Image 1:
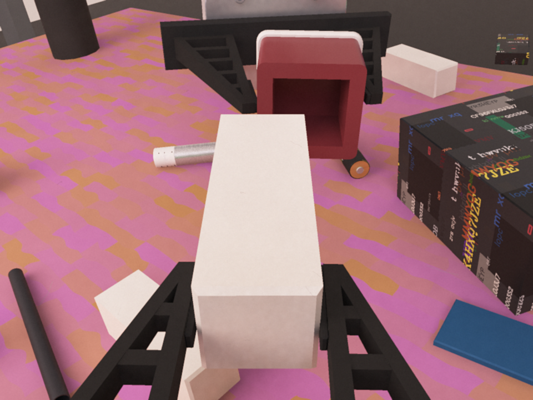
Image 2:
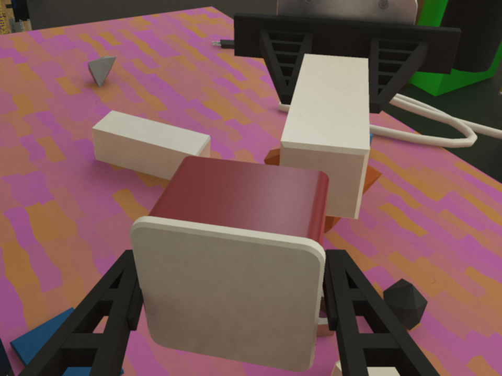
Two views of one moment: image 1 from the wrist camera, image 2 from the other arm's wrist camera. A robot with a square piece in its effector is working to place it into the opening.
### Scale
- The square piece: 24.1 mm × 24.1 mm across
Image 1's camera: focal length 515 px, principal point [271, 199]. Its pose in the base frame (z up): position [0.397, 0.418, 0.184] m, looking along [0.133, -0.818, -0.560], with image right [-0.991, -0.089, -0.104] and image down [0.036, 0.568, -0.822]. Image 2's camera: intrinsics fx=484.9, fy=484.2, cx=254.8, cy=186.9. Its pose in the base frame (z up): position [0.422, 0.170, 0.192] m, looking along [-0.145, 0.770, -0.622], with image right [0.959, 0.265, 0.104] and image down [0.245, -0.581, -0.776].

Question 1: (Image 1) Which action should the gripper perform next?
Shift the square piece 15 mm right and 1 mm toward the camera. Then guide it straight in.
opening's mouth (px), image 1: [309, 113]
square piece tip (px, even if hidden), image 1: [263, 148]
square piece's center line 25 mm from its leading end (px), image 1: [261, 196]
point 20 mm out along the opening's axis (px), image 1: [311, 143]
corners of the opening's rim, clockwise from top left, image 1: [272, 78], [349, 79], [342, 146], [272, 145]
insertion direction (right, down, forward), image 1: [0.03, -0.59, 0.81]
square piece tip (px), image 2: [320, 184]
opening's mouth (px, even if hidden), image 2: [253, 221]
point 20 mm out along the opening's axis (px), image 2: [268, 178]
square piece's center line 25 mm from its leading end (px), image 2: [325, 140]
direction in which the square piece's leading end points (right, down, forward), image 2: [-0.18, 0.57, -0.80]
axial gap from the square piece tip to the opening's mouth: 22 mm
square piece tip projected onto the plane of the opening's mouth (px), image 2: [311, 232]
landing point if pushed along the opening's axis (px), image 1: [265, 115]
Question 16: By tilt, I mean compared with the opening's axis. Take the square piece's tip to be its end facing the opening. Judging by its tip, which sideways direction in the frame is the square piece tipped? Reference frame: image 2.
Right
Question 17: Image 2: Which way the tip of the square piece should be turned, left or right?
It should be turned to the left.
